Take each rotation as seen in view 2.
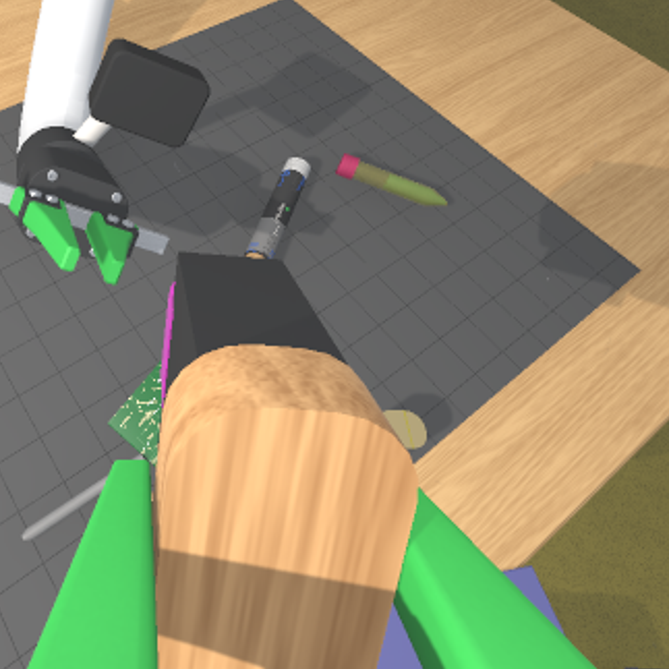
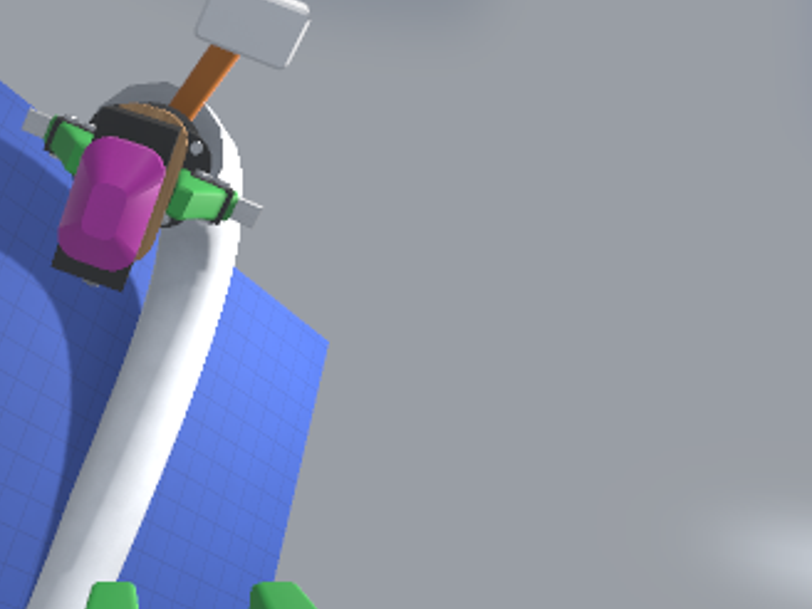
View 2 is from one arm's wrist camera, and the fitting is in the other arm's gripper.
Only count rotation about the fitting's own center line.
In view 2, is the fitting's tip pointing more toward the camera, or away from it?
Toward
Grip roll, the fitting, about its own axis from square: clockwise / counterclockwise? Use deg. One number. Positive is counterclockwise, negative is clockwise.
+5
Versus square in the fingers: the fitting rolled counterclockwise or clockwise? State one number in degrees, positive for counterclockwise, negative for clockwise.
+5
